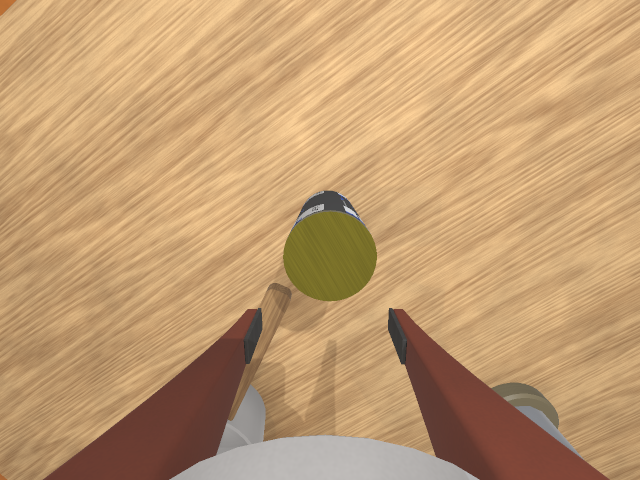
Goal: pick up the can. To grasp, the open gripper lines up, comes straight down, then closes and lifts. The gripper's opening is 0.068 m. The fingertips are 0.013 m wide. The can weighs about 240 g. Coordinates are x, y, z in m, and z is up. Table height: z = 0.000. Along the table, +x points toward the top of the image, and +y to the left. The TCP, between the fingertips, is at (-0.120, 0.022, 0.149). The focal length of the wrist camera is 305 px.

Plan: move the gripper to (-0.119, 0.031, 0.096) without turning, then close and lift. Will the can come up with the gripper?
No
